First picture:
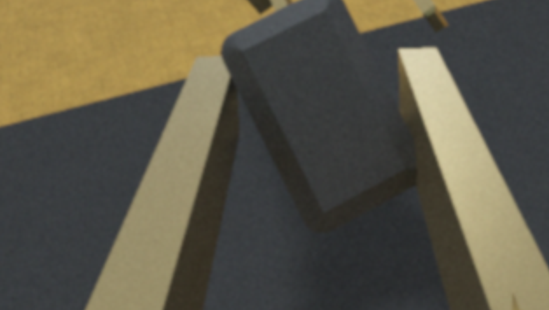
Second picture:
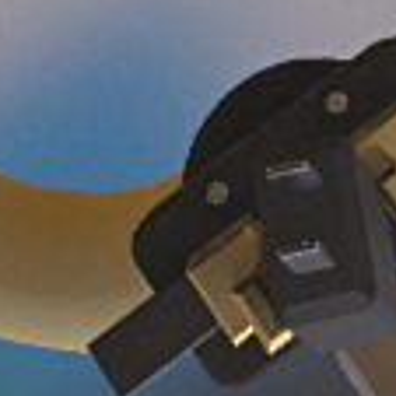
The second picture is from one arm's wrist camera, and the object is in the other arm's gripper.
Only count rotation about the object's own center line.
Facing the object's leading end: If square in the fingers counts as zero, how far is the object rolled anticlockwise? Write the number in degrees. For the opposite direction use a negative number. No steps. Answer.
-24.8
